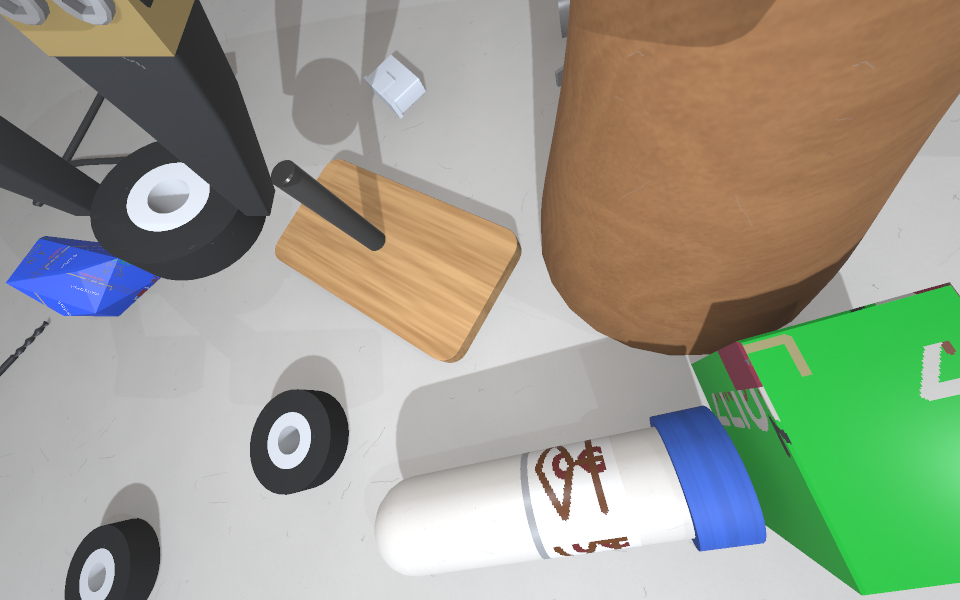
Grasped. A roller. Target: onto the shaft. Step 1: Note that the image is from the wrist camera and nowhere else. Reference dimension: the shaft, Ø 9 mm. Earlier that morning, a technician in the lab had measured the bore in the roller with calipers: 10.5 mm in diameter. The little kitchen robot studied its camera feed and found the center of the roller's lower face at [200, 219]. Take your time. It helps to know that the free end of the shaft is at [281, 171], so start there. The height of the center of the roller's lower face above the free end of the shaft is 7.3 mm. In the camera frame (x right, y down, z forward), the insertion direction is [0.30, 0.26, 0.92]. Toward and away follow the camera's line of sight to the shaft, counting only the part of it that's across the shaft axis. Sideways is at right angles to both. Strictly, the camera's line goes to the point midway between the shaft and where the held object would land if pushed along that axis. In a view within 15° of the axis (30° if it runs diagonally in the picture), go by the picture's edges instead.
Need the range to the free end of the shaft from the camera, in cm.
13.3 cm
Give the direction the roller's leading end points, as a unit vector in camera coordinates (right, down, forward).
[0.00, 0.32, 0.95]
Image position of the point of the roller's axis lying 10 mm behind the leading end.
[173, 199]
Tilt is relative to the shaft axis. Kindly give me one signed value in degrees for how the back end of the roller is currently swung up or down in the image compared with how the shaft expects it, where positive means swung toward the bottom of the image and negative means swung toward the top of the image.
-11.7°
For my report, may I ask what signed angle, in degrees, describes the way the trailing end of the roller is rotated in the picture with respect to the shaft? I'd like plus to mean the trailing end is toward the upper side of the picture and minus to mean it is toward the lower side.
+11.7°
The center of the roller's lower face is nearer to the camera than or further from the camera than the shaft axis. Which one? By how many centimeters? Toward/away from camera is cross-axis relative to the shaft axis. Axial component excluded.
0.68 cm further
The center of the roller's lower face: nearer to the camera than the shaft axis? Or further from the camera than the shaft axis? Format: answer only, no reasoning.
further
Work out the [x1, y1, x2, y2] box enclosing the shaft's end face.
[270, 160, 292, 183]
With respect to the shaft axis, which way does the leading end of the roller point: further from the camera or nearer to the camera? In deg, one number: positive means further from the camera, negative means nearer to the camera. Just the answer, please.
13.7
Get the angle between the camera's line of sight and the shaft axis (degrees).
55.9
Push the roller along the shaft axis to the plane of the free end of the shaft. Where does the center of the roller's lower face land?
[224, 231]
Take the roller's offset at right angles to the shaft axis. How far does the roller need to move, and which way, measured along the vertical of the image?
24.0 mm toward the top
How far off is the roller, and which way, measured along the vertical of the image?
24.0 mm toward the bottom
